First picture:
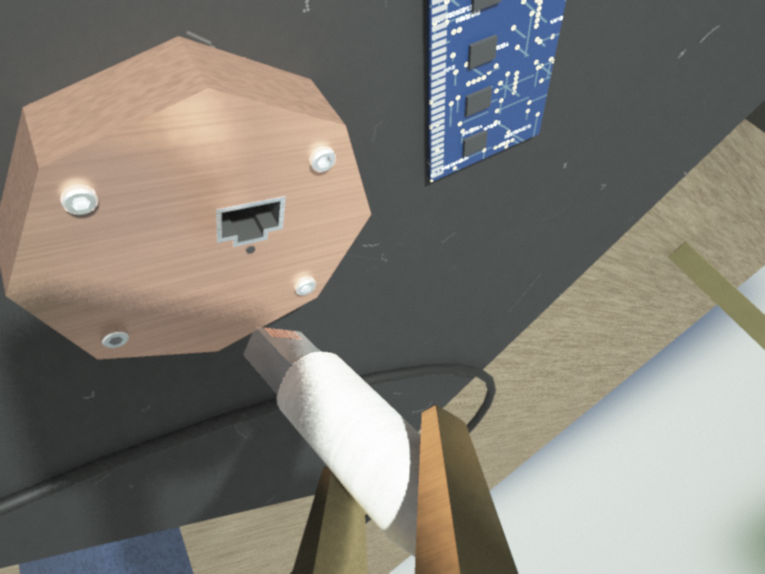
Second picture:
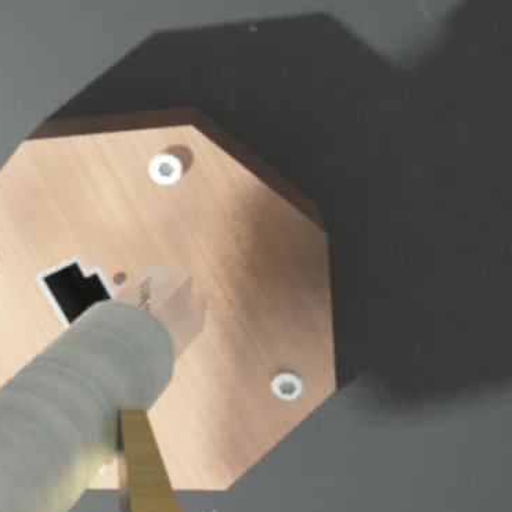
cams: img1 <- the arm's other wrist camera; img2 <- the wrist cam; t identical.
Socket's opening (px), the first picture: (251, 219)
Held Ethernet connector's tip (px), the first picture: (272, 342)
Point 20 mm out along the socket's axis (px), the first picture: (289, 291)
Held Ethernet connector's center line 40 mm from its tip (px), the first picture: (388, 466)
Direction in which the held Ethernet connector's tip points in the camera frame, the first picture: [-0.61, -0.43, 0.66]
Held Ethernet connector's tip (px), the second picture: (171, 302)
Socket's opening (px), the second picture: (75, 298)
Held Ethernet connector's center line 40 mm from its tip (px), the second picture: (32, 447)
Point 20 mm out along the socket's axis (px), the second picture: (55, 350)
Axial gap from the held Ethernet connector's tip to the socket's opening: 17 mm
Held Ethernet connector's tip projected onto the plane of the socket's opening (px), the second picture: (176, 260)
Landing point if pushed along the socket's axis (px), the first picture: (243, 282)
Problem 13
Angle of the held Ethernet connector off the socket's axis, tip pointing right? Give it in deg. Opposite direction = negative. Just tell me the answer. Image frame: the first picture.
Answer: -12
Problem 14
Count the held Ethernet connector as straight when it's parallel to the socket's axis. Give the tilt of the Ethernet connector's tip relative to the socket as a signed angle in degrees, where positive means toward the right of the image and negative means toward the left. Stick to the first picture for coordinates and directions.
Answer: -12°
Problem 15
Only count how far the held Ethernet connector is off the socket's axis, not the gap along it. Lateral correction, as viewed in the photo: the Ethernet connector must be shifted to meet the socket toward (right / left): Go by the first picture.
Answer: Right
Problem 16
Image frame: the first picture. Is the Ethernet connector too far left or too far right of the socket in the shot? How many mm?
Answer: Left, 7 mm
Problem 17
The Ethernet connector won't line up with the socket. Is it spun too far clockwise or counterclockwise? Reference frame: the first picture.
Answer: It's spun 30° too far clockwise.
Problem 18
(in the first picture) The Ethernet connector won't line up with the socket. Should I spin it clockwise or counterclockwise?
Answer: Spin it 30° counterclockwise.
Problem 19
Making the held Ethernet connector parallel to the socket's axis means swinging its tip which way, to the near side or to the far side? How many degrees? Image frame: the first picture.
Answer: Near side, 16 deg
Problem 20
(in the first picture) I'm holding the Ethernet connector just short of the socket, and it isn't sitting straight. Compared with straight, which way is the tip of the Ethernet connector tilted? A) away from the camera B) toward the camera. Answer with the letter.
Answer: A
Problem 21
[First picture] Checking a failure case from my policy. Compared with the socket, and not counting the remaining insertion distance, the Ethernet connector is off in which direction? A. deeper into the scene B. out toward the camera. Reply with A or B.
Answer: A
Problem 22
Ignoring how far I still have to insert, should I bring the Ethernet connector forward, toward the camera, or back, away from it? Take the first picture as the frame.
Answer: I should bring it forward.
